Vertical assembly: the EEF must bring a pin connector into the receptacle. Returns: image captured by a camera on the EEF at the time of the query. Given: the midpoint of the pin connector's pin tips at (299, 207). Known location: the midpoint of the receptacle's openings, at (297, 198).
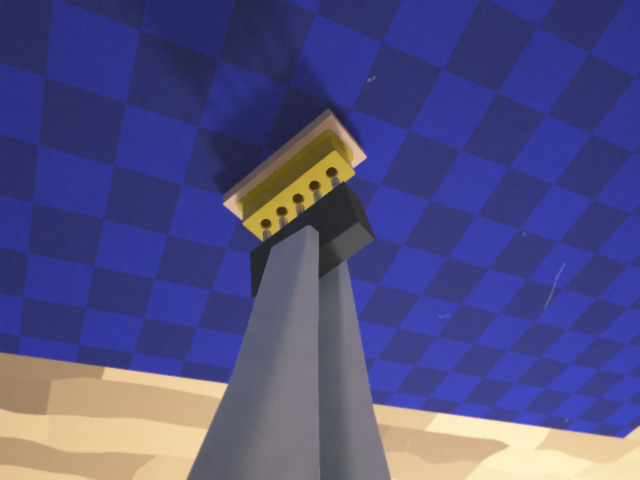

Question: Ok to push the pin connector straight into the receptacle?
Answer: Yes. It's lined up and straight, so slide it straight in.
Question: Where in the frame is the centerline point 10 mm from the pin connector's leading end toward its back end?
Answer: (303, 222)
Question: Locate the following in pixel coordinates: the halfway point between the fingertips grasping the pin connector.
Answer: (309, 251)
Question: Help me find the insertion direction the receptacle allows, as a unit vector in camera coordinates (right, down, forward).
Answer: [-0.14, -0.59, 0.80]
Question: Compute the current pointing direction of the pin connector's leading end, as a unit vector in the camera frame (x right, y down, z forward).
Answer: [-0.14, -0.59, 0.80]
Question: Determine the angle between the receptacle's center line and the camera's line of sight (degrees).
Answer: 32 degrees
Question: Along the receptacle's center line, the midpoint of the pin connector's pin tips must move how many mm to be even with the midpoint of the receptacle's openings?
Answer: 6.4 mm
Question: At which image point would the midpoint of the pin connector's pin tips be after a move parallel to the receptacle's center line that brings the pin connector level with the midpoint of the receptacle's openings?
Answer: (298, 198)
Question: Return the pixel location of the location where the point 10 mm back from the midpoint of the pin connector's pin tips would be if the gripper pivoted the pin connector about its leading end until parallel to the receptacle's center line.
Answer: (303, 223)
